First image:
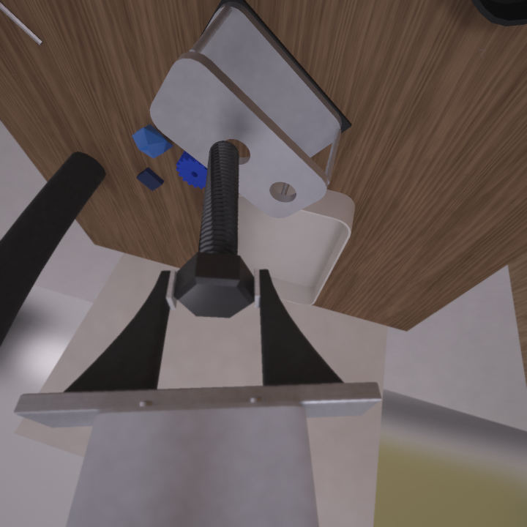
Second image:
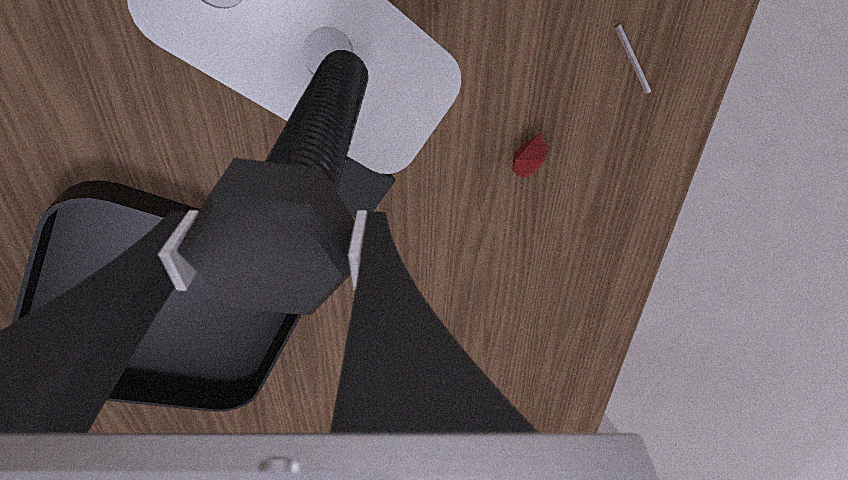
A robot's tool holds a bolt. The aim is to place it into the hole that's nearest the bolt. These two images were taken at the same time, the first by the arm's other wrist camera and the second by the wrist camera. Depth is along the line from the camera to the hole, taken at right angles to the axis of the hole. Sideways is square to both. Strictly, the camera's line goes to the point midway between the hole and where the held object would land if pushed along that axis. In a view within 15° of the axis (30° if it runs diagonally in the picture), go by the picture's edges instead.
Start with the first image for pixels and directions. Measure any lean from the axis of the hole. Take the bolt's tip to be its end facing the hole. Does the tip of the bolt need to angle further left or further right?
Further right
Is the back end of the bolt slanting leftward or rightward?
It slants rightward.
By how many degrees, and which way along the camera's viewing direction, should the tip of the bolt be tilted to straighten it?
14° toward the camera
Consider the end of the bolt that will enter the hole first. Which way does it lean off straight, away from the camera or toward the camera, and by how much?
Away from the camera, 14°
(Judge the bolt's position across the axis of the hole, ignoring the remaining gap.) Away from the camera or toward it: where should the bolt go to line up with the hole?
Away from it
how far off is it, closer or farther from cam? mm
closer, 3.7 mm
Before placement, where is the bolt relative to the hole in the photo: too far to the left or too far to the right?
It's too far to the left.
